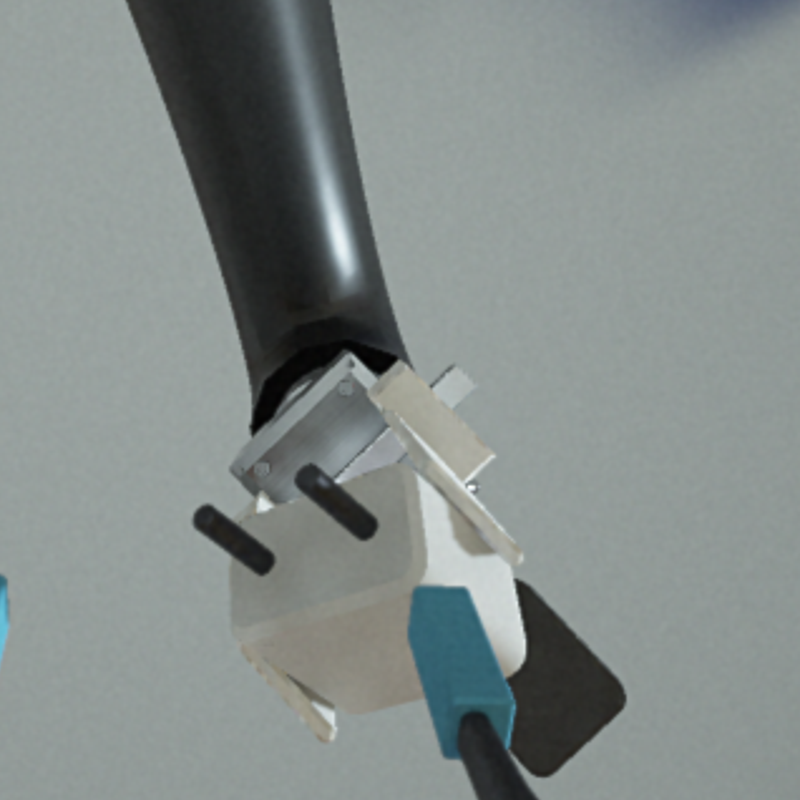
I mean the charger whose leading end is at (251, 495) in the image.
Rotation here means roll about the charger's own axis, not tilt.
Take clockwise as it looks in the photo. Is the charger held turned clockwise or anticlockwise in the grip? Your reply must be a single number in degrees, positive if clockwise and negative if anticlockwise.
29
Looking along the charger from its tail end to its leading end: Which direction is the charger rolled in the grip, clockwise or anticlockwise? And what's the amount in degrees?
anticlockwise, 29°
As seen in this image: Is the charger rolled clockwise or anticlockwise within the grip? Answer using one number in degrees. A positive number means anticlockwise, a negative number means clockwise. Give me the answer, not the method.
-29
